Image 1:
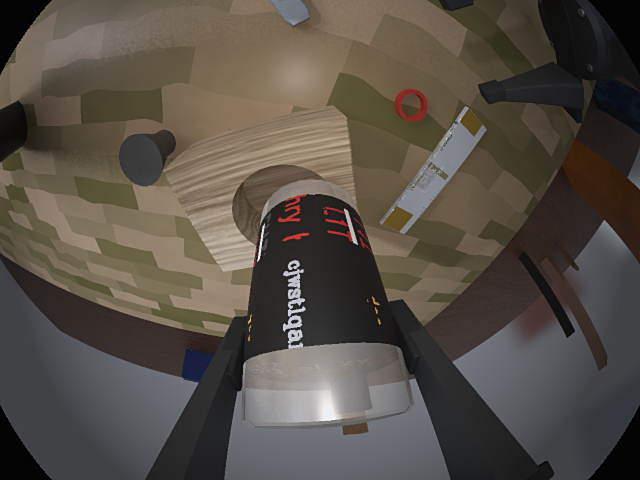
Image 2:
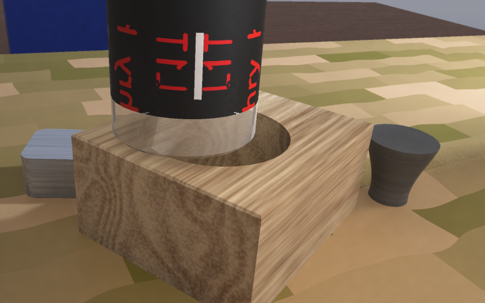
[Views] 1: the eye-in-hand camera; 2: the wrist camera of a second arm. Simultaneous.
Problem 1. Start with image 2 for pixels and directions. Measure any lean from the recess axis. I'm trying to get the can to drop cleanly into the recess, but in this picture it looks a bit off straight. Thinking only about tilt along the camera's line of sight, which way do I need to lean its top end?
Toward the camera
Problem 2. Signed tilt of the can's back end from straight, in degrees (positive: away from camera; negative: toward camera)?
+2°
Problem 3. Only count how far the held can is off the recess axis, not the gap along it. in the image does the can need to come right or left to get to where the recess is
right
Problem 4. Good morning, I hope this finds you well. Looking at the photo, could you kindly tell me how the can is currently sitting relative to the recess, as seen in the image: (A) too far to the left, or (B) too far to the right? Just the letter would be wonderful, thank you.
A
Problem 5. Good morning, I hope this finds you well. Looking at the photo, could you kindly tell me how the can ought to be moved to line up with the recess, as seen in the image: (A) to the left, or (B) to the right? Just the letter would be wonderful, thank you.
B
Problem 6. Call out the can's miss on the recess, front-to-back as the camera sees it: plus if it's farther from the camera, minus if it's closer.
-8.4 mm
